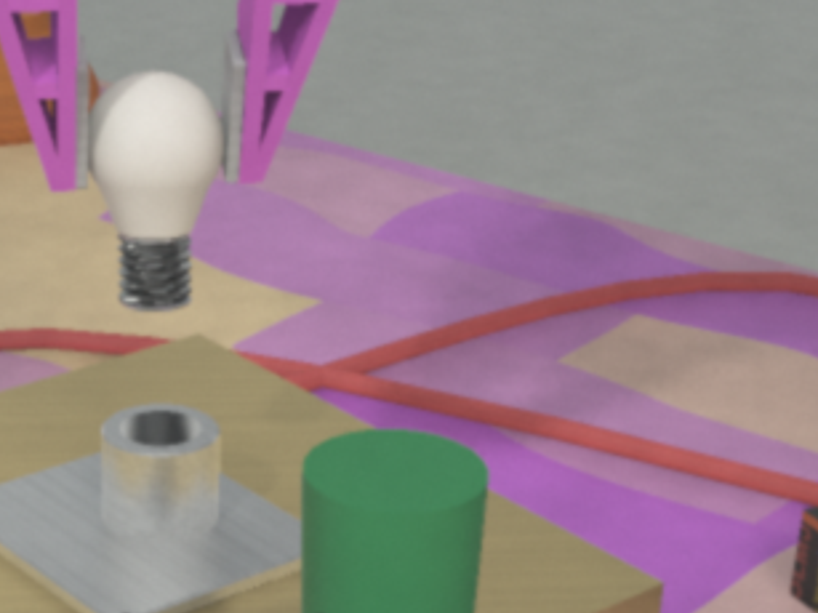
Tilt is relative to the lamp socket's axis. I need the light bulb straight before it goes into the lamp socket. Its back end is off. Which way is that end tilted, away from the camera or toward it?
Away from the camera.
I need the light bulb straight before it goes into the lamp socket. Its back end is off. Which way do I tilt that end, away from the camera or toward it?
Toward the camera.
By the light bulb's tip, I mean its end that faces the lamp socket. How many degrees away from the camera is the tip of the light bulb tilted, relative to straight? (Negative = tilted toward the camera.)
-6°
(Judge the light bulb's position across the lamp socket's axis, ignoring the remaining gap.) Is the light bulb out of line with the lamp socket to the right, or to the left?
left
